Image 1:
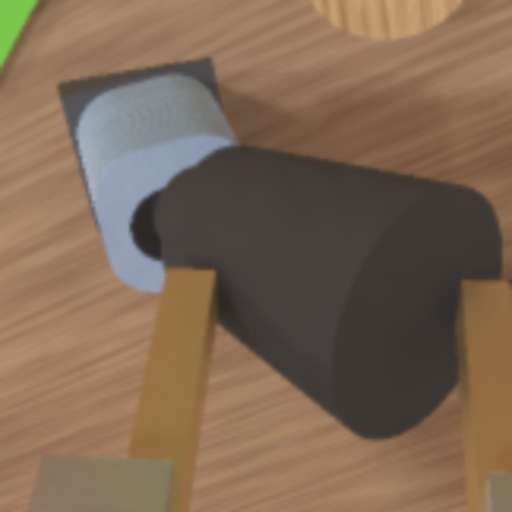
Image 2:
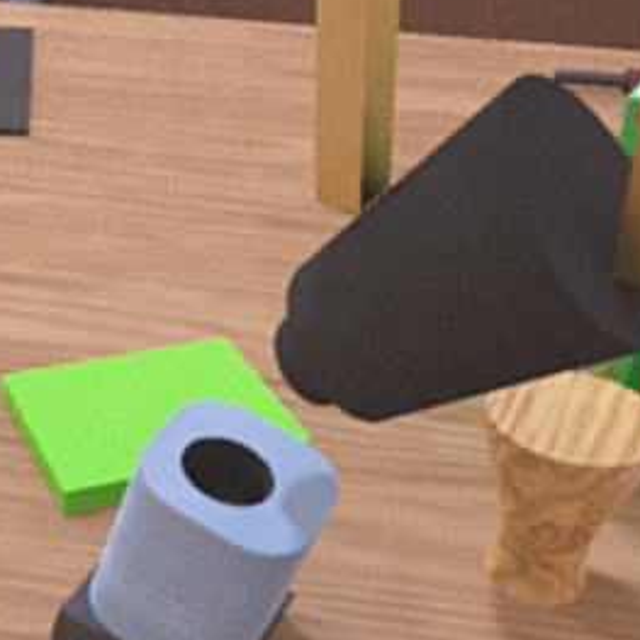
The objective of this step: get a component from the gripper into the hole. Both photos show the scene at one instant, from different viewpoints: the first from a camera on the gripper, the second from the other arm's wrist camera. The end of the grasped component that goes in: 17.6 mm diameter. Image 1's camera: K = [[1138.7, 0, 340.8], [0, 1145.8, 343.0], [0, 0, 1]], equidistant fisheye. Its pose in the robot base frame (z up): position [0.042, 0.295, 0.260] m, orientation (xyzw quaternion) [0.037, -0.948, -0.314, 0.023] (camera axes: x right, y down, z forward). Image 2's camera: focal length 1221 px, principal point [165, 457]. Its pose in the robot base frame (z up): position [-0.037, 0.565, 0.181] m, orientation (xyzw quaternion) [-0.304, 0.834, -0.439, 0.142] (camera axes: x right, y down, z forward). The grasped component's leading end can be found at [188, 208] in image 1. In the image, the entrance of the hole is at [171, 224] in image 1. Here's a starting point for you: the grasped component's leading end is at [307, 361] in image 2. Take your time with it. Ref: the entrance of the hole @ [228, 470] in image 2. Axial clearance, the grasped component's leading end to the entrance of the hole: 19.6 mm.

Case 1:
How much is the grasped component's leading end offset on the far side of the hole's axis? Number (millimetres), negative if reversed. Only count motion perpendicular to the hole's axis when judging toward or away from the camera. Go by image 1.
-12.9

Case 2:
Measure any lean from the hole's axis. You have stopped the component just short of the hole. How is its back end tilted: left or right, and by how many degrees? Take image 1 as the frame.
Right, 29°

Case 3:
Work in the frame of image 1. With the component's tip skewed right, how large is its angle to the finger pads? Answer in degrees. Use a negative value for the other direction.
-49
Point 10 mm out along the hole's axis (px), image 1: [180, 247]
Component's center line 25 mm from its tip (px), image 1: [282, 250]
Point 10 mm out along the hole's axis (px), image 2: [246, 430]
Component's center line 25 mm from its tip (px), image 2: [419, 302]
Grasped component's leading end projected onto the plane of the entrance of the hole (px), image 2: [270, 441]
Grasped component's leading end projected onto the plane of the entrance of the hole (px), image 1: [171, 165]
